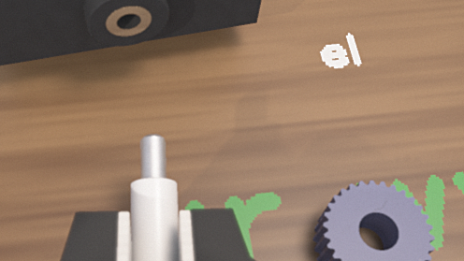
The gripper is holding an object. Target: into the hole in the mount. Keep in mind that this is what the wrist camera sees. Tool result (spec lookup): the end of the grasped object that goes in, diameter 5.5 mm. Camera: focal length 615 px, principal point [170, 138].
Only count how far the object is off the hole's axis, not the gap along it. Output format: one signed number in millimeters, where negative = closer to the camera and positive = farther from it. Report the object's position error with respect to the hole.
4.2

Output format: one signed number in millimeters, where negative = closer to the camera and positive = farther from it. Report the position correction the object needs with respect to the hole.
-4.2

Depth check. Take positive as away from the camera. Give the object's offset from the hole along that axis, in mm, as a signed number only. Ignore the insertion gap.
+4.2

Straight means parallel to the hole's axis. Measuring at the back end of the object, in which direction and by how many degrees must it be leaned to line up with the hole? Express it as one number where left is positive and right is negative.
-10.4°

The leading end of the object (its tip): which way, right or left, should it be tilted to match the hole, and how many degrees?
Left, 10.4°

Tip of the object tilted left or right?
Right

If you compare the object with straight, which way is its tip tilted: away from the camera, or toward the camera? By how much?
Toward the camera, 5.3 degrees
